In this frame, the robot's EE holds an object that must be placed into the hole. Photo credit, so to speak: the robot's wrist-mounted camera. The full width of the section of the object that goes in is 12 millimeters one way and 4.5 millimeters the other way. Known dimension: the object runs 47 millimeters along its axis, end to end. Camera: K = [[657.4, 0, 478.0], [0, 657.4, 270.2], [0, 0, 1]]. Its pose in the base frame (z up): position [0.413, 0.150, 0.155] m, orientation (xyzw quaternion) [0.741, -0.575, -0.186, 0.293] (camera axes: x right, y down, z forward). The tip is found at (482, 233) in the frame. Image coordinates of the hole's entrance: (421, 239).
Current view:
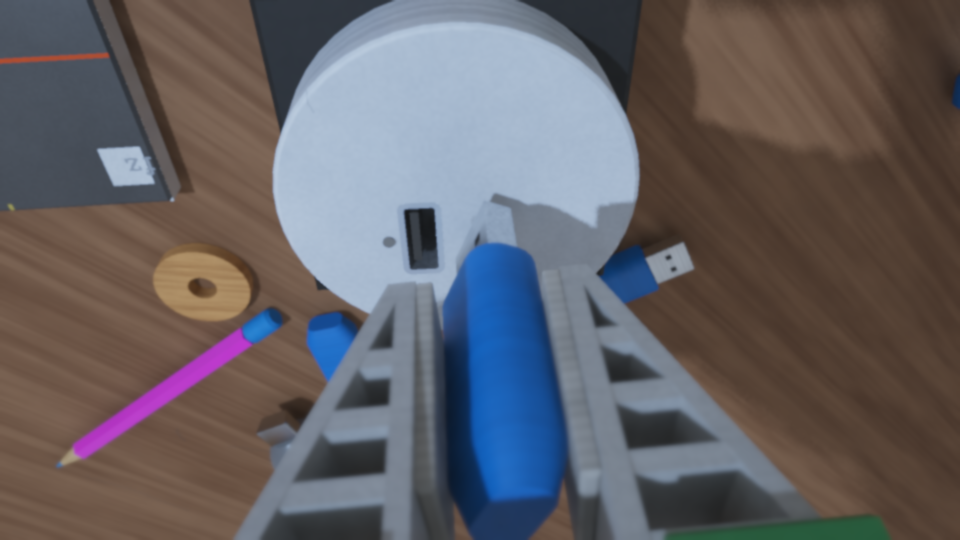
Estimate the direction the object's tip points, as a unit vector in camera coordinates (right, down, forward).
[-0.06, -0.65, 0.76]

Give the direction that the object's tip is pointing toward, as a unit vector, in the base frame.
[0.00, 0.00, -1.00]

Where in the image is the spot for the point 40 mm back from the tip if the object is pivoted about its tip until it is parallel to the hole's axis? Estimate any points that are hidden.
(506, 459)

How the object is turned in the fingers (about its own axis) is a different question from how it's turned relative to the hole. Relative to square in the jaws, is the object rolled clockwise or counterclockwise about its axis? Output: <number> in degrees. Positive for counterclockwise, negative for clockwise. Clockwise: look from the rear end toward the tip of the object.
-27

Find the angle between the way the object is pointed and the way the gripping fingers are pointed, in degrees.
4 degrees

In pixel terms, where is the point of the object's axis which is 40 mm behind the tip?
(506, 459)

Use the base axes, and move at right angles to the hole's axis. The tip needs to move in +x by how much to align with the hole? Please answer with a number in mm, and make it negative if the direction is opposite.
-5.8

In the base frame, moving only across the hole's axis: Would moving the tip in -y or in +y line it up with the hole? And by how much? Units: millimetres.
+y, 8.2 mm

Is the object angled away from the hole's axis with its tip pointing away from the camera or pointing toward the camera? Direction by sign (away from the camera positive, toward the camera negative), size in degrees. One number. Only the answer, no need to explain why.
0

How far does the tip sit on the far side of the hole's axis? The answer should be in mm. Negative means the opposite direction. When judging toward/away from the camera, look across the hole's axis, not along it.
-3.3

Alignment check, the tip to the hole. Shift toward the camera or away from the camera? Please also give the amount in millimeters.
Away, 3.3 mm

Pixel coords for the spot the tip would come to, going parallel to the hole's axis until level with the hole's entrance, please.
(480, 220)

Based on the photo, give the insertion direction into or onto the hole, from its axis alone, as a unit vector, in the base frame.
[0.00, 0.00, -1.00]

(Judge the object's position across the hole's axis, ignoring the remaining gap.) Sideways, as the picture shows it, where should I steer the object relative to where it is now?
Further left

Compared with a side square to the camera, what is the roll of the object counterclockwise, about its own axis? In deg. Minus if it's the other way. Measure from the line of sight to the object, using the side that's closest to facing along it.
-27

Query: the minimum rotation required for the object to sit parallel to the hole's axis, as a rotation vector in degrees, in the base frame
[0, 0, 0]

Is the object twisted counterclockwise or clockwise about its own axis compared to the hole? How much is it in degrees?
Clockwise, 23 degrees

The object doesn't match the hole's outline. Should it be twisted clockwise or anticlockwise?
anticlockwise
